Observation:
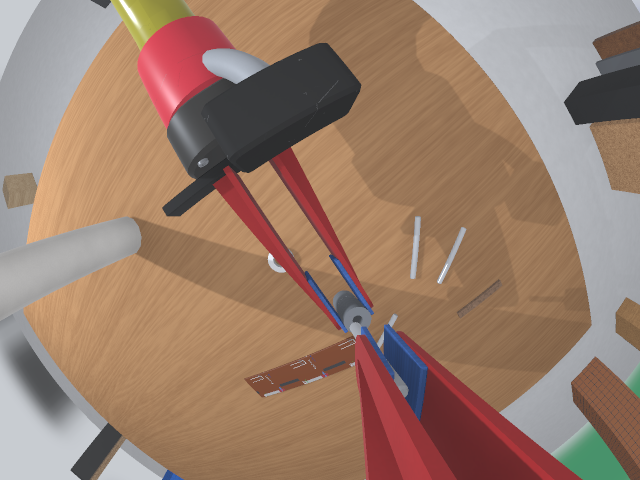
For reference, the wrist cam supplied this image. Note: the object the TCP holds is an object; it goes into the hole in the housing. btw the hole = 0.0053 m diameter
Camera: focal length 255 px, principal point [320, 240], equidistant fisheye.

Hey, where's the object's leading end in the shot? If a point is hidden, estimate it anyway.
[354, 326]
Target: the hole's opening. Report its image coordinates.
[357, 320]
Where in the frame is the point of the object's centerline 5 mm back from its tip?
[357, 330]
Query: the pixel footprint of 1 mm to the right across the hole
1.9
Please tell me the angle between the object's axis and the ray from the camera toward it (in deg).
25 degrees
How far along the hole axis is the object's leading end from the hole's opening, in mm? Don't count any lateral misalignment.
11.1 mm
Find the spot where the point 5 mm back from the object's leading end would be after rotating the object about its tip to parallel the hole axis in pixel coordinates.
[357, 330]
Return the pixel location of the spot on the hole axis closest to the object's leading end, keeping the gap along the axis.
[363, 328]
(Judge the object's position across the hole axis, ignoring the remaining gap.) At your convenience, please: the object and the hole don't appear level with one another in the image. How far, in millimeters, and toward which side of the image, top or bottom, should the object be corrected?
Toward the bottom, 1.1 mm
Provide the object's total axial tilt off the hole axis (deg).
1 degree
